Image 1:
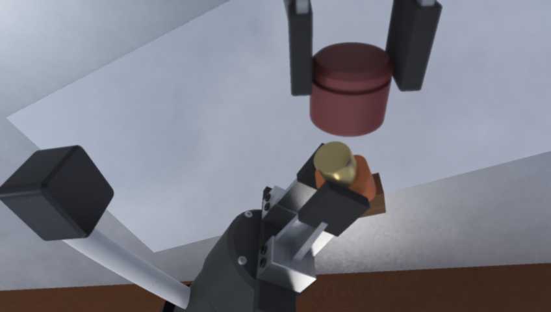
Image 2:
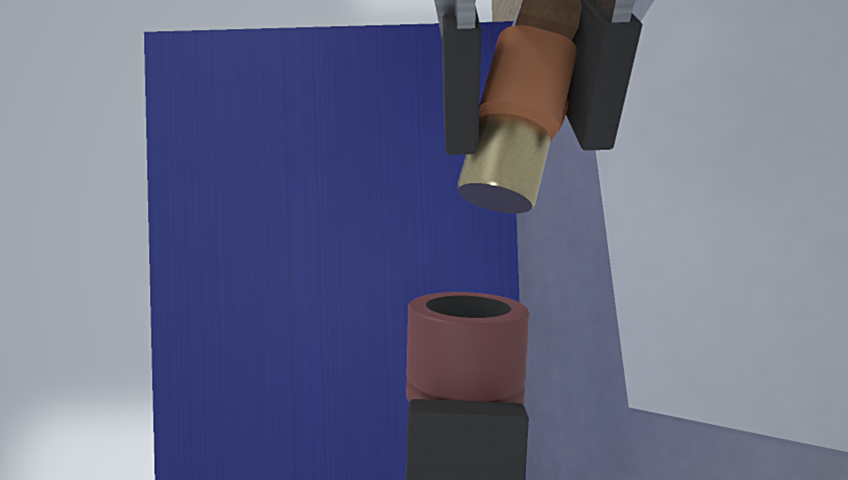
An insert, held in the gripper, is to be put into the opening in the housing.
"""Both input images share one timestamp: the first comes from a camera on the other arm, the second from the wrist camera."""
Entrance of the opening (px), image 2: (468, 305)
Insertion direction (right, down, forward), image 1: [-0.07, -0.75, -0.66]
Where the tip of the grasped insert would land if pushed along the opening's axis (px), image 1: (335, 109)
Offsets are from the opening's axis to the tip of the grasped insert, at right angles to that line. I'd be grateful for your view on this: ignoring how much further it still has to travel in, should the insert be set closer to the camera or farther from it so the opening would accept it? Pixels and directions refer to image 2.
farther
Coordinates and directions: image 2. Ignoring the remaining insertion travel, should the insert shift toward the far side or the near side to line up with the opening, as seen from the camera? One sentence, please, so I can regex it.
It should shift toward the far side.
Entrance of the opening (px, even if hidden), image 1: (346, 115)
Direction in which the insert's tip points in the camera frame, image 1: [-0.41, -0.52, -0.75]
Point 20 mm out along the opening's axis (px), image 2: (471, 221)
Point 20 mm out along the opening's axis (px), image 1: (342, 153)
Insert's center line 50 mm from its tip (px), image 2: (543, 10)
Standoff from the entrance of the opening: 25 mm
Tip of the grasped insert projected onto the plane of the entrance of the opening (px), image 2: (489, 310)
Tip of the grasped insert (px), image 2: (494, 199)
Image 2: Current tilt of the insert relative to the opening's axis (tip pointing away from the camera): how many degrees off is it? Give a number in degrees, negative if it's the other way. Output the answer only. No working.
-22
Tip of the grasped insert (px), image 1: (331, 156)
